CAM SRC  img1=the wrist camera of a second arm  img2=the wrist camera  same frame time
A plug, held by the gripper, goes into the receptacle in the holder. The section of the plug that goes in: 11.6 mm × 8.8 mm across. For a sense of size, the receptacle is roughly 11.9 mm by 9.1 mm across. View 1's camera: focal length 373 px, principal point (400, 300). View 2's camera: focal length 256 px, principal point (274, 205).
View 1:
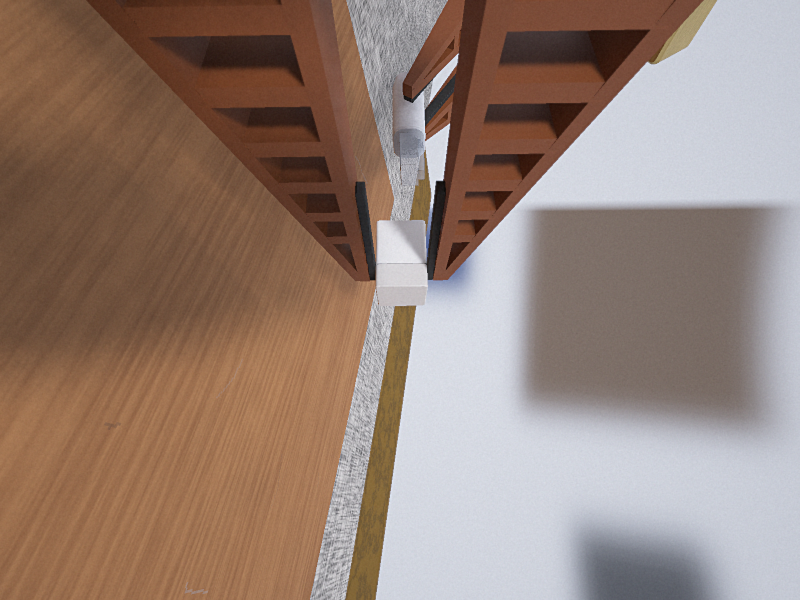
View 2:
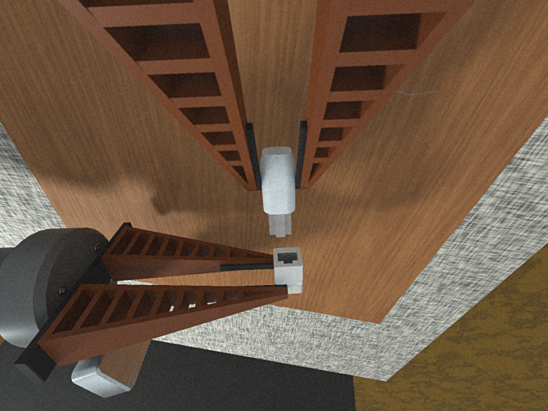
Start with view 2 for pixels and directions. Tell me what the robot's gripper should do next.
Twist the plug 2° counterclockwise, as seen from its tail end. Shift the plug 4 mm right and 4 mm to the far side. Then push it straight in.
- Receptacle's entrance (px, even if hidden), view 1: (400, 234)
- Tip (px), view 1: (409, 175)
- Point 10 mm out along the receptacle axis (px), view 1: (400, 210)
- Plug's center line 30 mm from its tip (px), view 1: (408, 114)
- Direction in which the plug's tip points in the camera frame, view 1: [0.01, 0.93, -0.37]
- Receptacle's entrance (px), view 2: (287, 256)
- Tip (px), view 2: (280, 230)
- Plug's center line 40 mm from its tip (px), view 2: (277, 162)
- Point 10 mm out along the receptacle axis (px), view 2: (287, 244)
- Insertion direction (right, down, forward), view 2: [0.04, 0.84, 0.53]
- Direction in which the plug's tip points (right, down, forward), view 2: [0.05, 0.84, 0.54]
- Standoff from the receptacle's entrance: 23 mm
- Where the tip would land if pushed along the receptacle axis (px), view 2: (281, 261)
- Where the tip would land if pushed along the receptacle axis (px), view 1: (410, 228)
